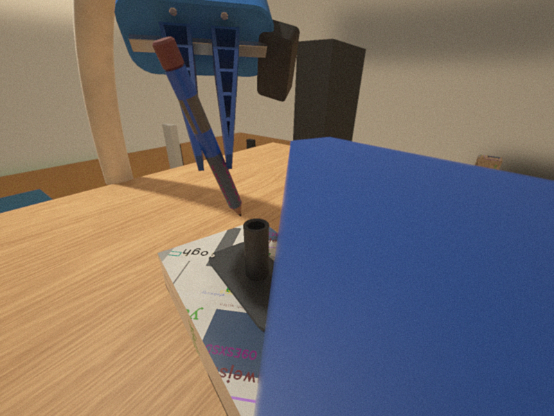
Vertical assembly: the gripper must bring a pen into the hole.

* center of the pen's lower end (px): [240, 216]
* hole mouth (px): [256, 224]
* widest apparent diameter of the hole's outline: 18 px
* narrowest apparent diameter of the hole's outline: 9 px
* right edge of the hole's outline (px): [265, 223]
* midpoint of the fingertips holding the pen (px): [214, 162]
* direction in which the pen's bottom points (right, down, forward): [0.20, 0.69, 0.69]
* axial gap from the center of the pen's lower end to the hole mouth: 9.1 mm
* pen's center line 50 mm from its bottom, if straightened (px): [236, 150]
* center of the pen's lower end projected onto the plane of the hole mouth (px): [241, 226]

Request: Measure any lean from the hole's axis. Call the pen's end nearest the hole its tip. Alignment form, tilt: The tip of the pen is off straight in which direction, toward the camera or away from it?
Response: The tip is off straight by 16° away from the camera.

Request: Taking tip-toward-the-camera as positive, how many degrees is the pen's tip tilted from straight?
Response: -16 degrees

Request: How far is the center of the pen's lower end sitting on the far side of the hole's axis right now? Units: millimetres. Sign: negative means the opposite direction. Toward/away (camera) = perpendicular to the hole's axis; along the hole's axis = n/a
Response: -2.0

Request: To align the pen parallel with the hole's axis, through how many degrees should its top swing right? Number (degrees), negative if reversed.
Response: 15
